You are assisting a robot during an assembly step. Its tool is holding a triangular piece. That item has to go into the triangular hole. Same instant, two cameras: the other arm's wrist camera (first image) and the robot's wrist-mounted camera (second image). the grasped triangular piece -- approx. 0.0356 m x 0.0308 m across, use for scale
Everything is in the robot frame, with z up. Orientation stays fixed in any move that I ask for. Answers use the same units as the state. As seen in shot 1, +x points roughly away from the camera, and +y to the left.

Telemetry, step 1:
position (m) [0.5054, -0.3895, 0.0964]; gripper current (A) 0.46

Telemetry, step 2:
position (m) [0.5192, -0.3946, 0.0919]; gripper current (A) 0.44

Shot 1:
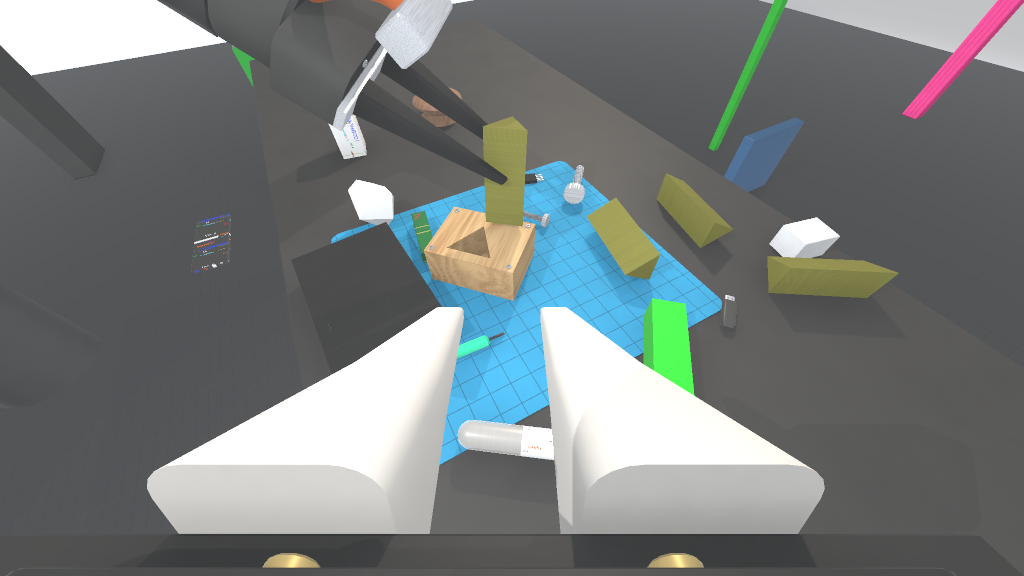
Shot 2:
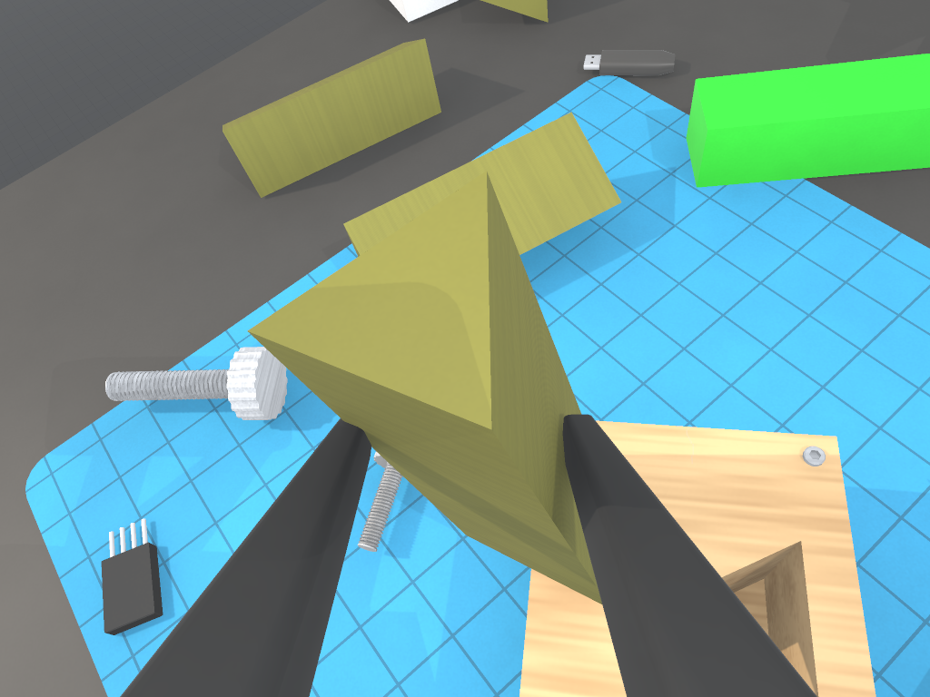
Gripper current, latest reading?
0.44 A

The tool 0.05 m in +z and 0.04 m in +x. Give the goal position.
[0.5592, -0.3946, 0.1419]
